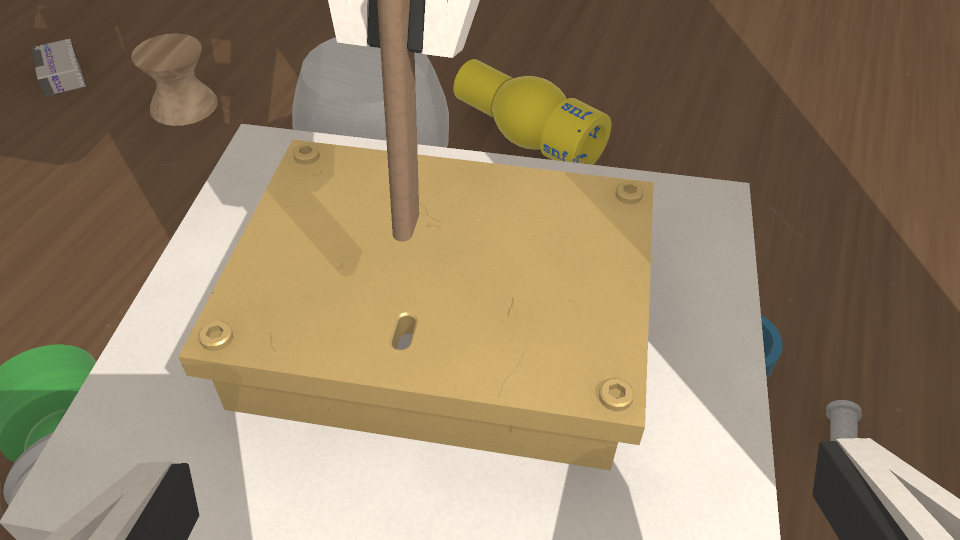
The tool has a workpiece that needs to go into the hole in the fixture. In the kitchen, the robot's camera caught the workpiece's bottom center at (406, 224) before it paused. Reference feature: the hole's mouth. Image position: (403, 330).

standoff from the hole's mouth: 29.0 mm
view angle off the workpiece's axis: 45 deg
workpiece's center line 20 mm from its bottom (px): (401, 129)
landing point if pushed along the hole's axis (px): (414, 330)
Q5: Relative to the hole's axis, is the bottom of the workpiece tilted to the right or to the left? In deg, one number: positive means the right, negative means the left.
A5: -1
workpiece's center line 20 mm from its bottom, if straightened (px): (398, 128)
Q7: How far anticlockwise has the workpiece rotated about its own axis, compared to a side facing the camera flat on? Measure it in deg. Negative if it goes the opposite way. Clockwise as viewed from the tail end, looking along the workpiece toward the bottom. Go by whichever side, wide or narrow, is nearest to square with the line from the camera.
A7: -16
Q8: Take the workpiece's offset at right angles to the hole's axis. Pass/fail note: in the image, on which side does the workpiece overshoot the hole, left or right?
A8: Right
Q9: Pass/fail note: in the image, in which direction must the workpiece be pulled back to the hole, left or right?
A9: Left
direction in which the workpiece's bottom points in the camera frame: [-0.04, 0.67, 0.74]
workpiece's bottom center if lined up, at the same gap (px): (393, 224)
